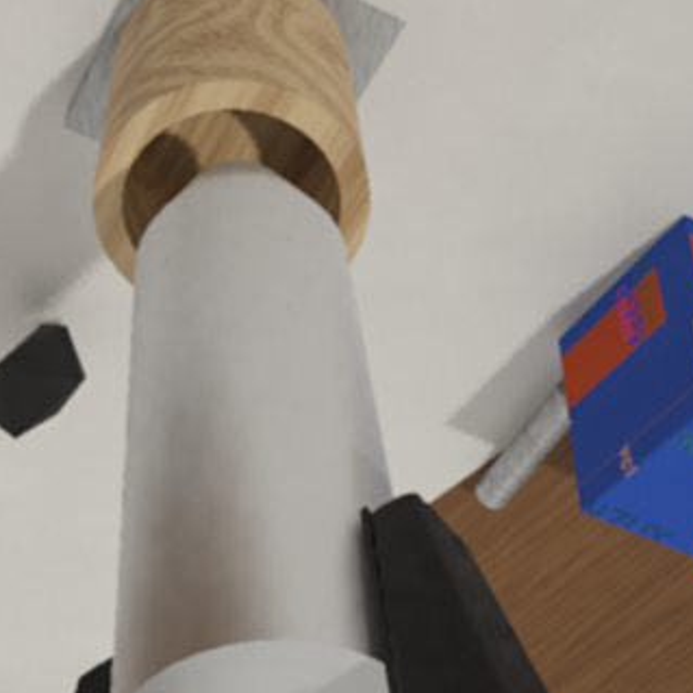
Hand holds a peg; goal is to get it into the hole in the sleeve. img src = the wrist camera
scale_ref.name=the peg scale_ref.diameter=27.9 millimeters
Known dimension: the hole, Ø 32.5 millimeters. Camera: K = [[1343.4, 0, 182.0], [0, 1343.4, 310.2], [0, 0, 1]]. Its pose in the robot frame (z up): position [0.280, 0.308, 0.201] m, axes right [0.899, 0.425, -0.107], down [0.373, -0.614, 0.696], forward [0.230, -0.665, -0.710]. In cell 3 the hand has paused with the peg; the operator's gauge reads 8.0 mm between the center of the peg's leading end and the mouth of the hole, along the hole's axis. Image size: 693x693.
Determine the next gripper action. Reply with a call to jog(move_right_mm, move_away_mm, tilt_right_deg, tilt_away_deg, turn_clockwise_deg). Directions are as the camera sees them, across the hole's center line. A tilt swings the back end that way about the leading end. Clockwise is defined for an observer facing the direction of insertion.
jog(-0.9, 4.5, -2, 1, 0)
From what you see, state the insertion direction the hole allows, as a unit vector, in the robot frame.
[0.00, -0.18, -0.98]
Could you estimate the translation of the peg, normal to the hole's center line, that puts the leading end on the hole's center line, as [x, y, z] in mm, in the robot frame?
[1.3, -4.3, 0.8]
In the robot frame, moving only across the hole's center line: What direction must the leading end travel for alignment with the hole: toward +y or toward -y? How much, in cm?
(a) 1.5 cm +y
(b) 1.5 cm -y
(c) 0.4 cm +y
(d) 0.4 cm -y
d
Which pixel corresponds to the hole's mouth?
[231, 208]
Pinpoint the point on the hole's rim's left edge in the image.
[121, 209]
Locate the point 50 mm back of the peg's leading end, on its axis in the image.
[252, 435]
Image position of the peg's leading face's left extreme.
[181, 211]
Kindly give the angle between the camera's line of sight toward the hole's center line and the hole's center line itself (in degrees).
31°
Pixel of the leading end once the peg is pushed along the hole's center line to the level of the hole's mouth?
[236, 181]
